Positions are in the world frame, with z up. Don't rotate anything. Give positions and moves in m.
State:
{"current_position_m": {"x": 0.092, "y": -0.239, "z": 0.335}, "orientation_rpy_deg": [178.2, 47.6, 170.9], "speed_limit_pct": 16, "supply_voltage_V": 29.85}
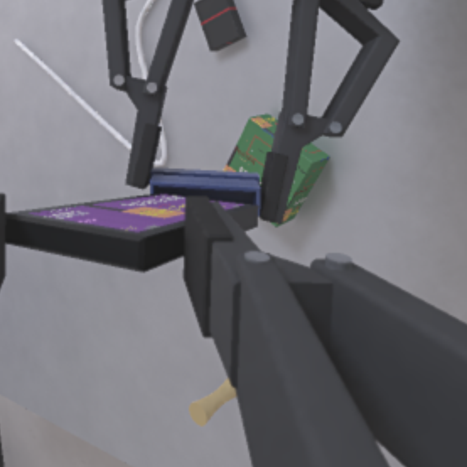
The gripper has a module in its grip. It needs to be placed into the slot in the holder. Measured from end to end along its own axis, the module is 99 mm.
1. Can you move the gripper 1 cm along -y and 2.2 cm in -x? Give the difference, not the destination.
{"x": -0.022, "y": -0.010, "z": 0.000}
